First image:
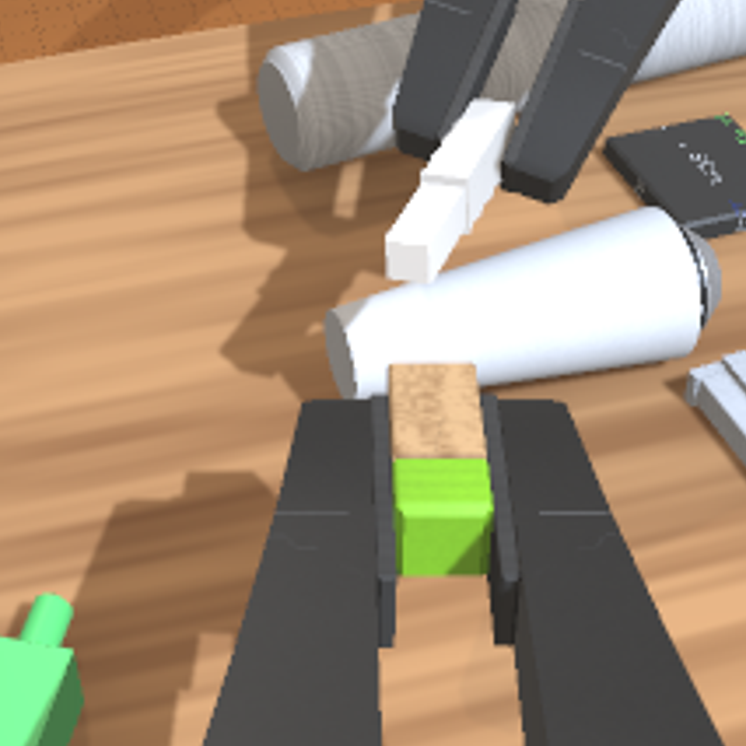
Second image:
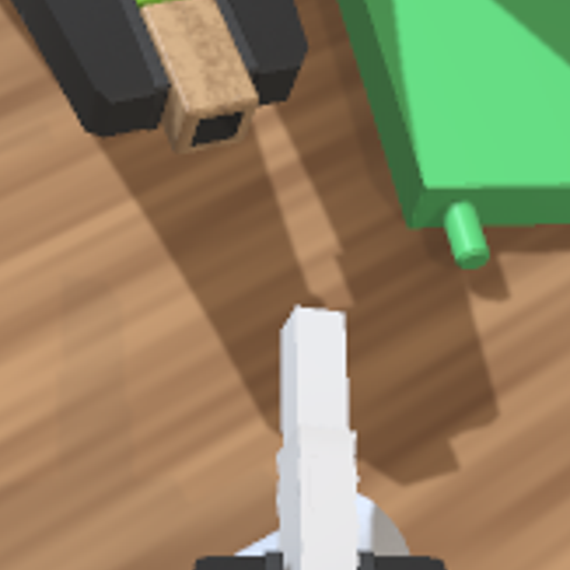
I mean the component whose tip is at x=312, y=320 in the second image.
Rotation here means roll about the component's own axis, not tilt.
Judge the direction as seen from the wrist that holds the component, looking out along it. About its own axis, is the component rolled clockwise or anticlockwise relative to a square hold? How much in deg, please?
14.6° clockwise
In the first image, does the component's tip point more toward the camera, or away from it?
toward
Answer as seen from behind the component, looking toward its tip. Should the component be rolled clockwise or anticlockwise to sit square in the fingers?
anticlockwise
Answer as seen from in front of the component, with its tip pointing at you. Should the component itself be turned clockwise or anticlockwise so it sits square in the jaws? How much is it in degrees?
14.6° clockwise
